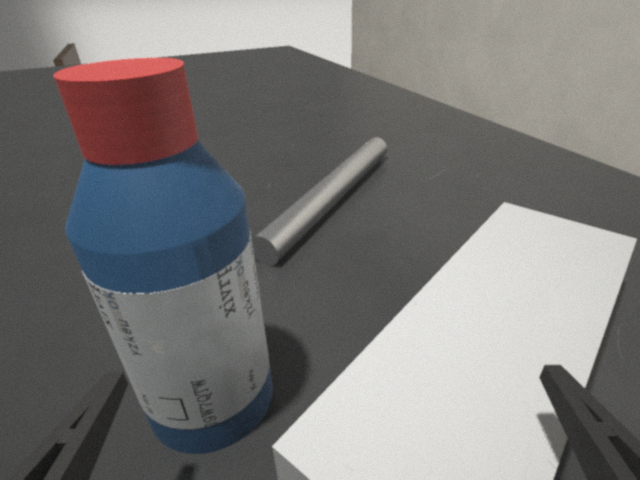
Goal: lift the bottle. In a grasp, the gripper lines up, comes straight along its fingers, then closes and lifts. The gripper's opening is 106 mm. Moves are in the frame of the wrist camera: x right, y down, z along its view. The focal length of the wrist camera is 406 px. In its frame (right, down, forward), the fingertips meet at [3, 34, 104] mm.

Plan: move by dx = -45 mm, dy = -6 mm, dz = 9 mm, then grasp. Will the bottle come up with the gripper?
No.
